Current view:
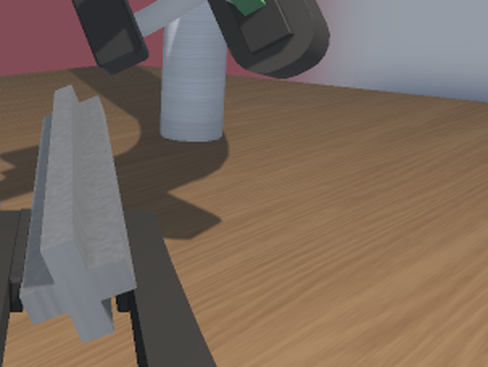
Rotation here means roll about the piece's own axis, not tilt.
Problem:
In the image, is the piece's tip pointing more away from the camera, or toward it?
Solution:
Away
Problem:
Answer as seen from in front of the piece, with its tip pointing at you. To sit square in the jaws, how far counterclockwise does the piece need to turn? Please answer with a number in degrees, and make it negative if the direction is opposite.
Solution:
22.1
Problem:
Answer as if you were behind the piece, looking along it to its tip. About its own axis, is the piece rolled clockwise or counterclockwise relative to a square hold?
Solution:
Counterclockwise
